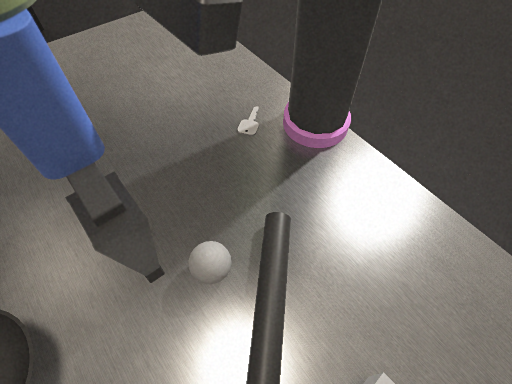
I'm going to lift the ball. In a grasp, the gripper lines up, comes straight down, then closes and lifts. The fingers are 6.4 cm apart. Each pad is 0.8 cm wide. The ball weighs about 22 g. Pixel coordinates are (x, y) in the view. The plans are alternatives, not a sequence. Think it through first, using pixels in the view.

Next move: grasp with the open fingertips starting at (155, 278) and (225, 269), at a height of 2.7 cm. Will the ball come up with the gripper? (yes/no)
Way in: a finger hits the ball at (224, 262).
Answer: no

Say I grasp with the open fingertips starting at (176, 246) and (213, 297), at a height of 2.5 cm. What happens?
Way in: clear.
The fingers overlap it by 1.1 cm from their tips.
They meet a corner or a slope.
That's too steep for friction to hold.
Answer: It slips out as the fingers close.

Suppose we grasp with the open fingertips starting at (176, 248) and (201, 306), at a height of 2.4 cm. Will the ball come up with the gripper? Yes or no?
Way in: clear.
The fingers overlap it by 0.3 cm from their tips.
They only catch its edge, so the first finger pushes it aside.
Answer: No

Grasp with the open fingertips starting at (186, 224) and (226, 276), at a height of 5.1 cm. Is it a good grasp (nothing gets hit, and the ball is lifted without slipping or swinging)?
Way in: clear.
Between the pads: nothing. They close 1.0 cm short of it.
Answer: No

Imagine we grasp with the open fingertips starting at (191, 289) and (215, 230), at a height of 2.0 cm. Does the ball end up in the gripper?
Way in: clear.
The fingers overlap it by 2.1 cm from their tips.
Width at the pads: 4.0 cm
Once gripped, the pads press on it about 10° from head-on.
Weight: about 22 g
Center of mass: (210, 262), 0.7 cm horizontally from the middle of where it's gripped
The pads can hold that.
Answer: Yes.
